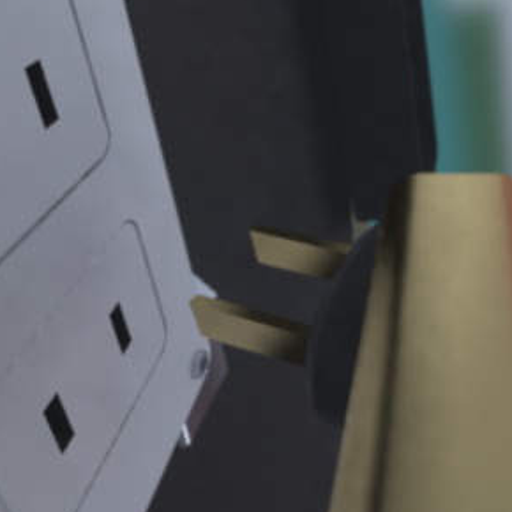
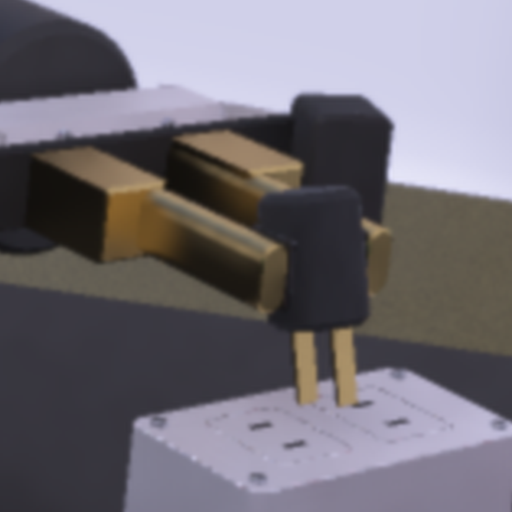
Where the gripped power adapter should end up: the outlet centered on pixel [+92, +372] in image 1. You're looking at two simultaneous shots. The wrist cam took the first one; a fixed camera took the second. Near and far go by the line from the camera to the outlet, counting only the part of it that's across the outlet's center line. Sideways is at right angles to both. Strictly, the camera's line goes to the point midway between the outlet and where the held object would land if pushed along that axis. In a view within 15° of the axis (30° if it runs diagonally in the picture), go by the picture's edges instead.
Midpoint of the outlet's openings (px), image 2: (277, 435)

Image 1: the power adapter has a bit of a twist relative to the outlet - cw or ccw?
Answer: ccw

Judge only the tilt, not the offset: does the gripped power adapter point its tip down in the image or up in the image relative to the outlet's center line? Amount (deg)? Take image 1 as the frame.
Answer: 13.0 degrees up
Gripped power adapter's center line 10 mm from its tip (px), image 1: (291, 292)
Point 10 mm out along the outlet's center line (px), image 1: (176, 372)
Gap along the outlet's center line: 12.1 mm

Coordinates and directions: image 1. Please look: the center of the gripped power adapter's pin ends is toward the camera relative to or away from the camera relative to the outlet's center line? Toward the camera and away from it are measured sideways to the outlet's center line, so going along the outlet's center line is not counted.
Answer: Away
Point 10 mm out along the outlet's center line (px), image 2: (282, 396)

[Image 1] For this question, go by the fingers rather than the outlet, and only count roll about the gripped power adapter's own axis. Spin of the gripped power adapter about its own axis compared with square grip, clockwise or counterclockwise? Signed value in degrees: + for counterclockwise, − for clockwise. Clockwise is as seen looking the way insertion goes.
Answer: 5.3

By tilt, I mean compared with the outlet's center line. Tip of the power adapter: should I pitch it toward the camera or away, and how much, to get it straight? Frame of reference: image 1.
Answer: Toward, 11.6°

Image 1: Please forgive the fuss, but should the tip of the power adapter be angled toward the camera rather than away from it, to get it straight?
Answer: Yes
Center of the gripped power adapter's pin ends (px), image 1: (227, 275)
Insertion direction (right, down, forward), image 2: [-0.11, 0.97, 0.20]
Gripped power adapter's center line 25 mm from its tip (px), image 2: (317, 299)
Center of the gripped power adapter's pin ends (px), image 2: (327, 404)
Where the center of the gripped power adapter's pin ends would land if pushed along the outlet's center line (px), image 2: (321, 452)
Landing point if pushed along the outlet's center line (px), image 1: (139, 275)
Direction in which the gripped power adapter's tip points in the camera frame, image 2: [0.09, 1.00, -0.03]
